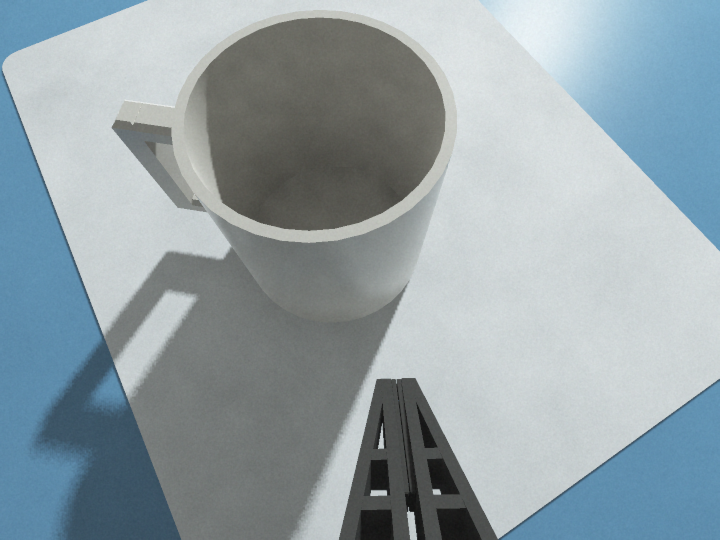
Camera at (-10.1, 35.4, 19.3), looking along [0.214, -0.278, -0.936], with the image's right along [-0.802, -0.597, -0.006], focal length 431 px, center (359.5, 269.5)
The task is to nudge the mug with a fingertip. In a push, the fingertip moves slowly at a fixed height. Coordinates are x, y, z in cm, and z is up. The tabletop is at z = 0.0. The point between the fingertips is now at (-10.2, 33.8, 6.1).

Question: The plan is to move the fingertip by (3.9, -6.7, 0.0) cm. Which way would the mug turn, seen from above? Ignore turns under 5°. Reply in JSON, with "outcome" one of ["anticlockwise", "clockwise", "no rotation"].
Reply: {"outcome": "anticlockwise"}
